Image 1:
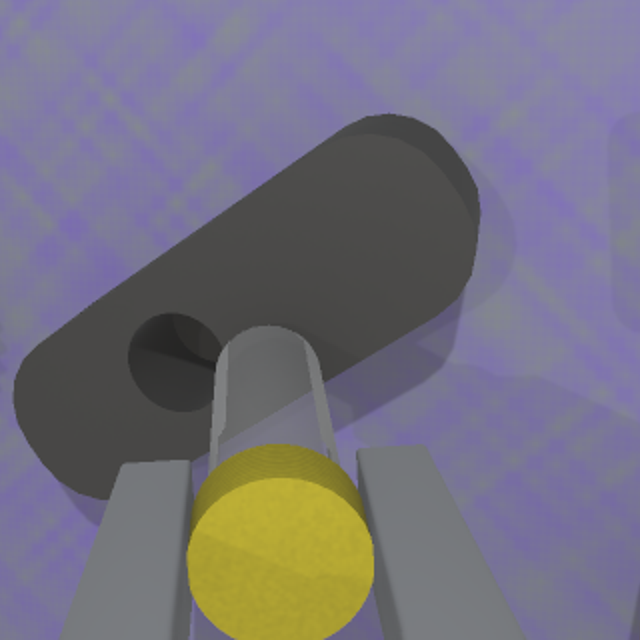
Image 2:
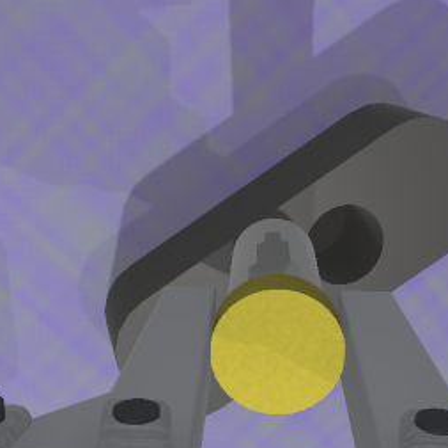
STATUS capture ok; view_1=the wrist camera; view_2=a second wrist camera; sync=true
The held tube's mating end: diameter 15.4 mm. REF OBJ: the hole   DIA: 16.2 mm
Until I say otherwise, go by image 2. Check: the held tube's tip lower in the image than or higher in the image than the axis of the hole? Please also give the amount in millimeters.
lower, 0.4 mm
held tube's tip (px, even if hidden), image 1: (267, 372)
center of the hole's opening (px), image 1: (176, 363)
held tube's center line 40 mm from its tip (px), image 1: (278, 526)
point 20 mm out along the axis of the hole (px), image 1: (126, 419)
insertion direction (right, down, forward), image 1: [0.26, -0.18, 0.95]
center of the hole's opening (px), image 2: (344, 245)
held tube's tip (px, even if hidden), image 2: (273, 257)
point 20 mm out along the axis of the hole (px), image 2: (385, 277)
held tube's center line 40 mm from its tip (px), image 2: (276, 335)
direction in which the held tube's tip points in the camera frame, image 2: [0.07, -0.36, 0.93]
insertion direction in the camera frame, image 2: [-0.21, -0.37, 0.91]
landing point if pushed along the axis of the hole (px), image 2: (268, 252)
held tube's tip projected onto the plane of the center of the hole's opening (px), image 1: (273, 364)
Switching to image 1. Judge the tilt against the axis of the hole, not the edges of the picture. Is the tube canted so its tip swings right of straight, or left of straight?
Left
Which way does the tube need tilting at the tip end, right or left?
Right
